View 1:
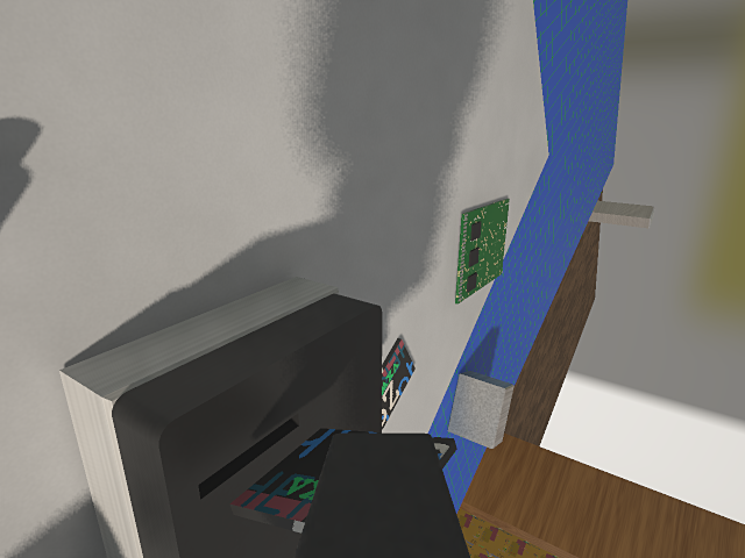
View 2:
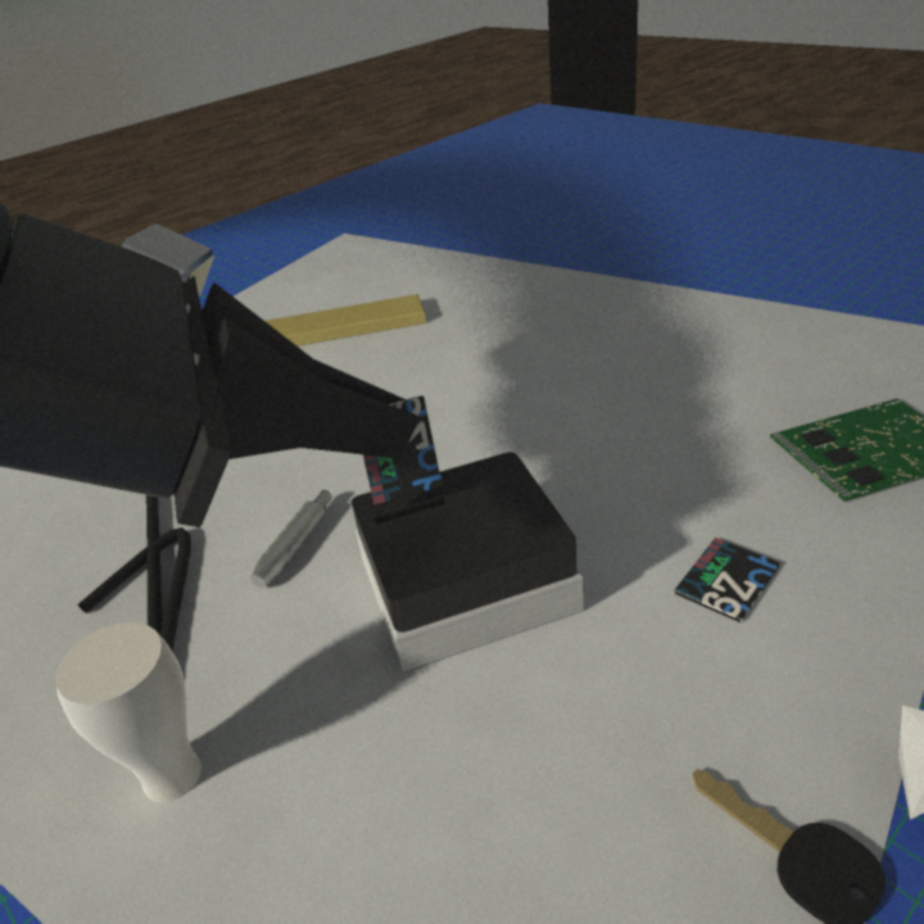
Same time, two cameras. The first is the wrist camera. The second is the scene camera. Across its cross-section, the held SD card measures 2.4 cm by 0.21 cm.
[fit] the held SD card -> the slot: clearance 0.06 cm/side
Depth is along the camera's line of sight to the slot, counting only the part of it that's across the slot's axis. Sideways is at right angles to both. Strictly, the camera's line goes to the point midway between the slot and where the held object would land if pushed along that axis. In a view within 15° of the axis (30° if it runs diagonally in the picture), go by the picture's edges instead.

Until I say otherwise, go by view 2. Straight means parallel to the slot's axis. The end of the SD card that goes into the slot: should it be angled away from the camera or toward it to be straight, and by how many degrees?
Away from the camera, 19°
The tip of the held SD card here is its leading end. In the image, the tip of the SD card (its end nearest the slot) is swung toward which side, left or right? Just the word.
right
